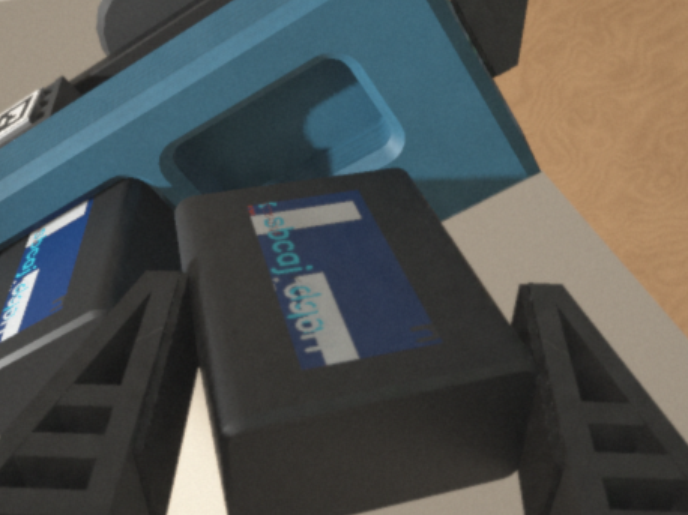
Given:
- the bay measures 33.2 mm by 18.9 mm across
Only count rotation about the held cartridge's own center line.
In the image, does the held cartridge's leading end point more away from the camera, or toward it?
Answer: away
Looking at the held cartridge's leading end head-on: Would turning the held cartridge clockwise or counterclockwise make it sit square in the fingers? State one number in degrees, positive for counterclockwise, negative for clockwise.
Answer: 0.9
